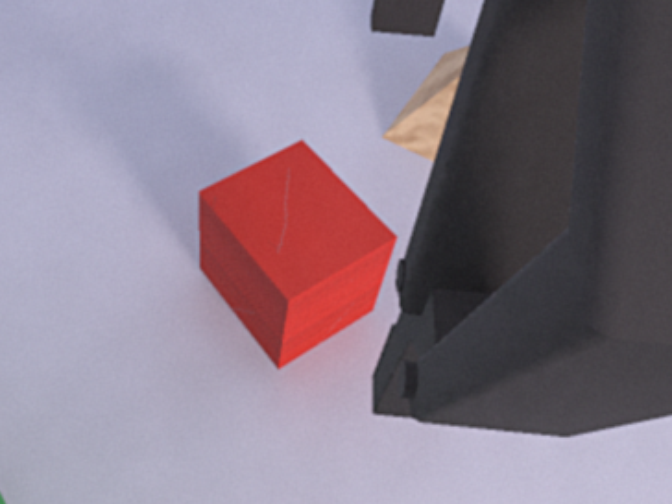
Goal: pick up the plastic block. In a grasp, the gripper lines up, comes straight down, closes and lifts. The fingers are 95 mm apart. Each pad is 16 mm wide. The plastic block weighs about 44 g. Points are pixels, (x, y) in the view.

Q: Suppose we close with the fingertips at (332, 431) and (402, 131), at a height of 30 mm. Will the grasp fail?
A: Yes
